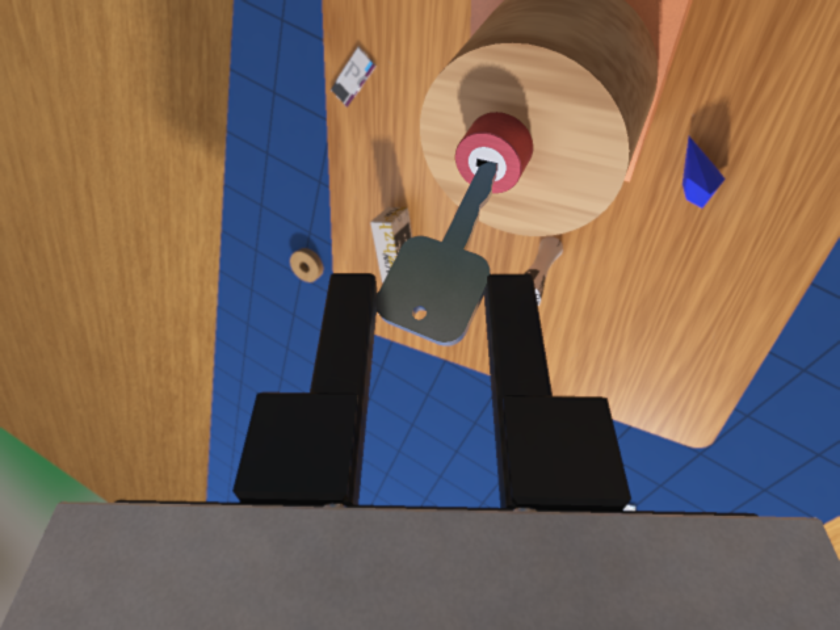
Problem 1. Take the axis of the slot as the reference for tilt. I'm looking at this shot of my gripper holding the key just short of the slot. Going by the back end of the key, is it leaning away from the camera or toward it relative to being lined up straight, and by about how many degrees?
Away from the camera, 20.6°
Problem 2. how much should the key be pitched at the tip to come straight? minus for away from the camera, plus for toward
-20.6°
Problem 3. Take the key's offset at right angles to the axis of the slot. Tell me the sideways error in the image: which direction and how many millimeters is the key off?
Right, 2 mm
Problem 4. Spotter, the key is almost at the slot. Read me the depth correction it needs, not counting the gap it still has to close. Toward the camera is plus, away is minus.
-10 mm
